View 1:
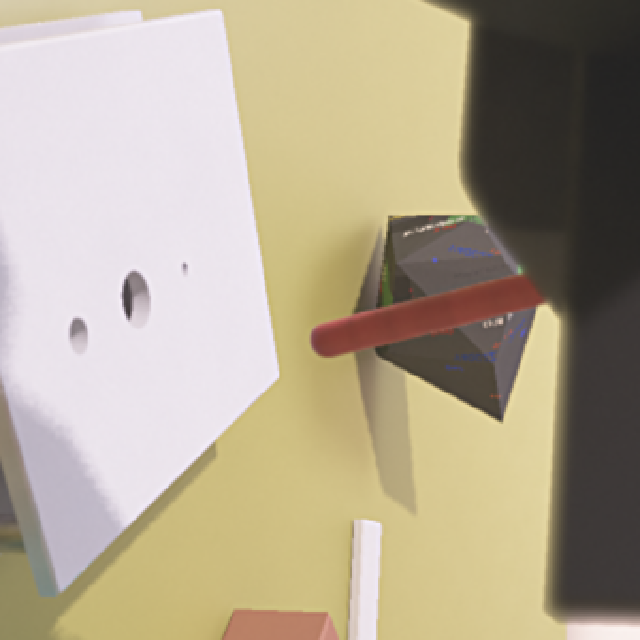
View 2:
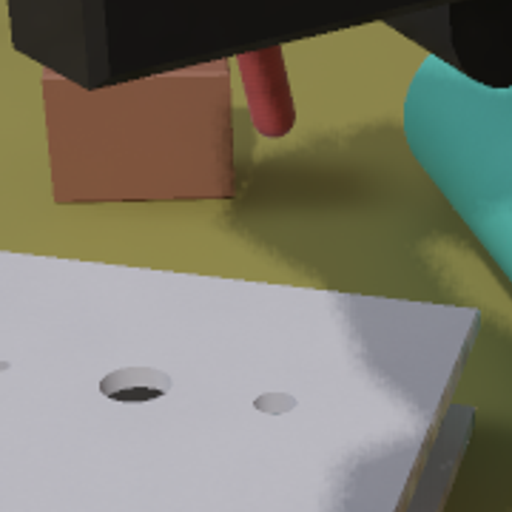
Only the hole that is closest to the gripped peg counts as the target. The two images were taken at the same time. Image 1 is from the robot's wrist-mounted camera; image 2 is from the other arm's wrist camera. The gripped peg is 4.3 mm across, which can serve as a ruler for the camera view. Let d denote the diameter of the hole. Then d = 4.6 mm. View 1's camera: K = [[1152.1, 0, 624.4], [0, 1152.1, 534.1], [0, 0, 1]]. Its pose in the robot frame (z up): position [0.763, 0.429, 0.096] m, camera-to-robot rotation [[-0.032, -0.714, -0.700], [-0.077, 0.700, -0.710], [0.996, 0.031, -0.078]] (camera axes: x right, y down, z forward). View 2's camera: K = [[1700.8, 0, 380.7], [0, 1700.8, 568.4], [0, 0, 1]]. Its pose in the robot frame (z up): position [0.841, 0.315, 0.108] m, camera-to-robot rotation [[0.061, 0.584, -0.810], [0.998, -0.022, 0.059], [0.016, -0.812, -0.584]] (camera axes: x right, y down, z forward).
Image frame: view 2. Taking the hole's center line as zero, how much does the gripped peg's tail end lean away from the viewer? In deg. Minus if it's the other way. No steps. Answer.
-10
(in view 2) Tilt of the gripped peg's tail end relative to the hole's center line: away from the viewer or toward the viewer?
toward
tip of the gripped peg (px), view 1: (310, 344)
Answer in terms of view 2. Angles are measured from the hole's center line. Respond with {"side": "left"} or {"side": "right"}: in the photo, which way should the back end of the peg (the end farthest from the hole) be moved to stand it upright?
{"side": "right"}
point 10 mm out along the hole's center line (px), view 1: (156, 337)
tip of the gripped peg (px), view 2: (277, 134)
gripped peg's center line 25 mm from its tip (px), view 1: (509, 294)
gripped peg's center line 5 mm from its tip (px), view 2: (267, 88)
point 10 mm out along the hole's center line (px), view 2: (273, 318)
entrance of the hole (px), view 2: (275, 402)
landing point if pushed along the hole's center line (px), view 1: (75, 339)
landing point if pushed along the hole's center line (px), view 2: (283, 402)
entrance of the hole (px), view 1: (78, 335)
